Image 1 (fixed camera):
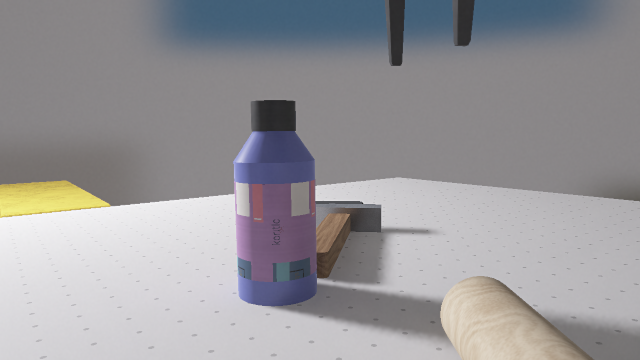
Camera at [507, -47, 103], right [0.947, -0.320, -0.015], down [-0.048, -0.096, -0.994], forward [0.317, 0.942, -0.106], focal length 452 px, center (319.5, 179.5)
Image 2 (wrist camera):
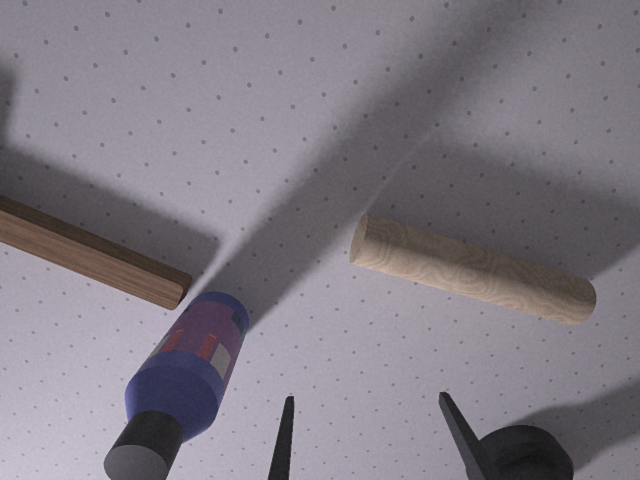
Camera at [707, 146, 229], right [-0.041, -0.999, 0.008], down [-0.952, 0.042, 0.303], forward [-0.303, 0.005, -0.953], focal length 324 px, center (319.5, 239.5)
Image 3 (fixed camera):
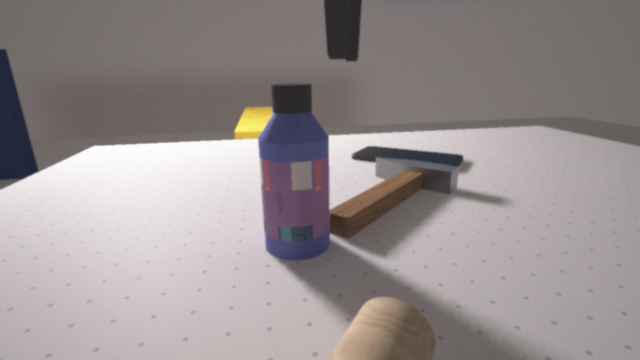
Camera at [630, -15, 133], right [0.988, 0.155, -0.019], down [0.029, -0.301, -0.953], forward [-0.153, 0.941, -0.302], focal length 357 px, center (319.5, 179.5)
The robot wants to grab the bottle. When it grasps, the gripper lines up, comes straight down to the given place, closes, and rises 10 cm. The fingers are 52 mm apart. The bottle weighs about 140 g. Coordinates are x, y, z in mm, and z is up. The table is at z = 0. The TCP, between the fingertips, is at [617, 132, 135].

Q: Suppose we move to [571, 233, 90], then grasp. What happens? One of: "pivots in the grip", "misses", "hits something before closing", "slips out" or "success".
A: success
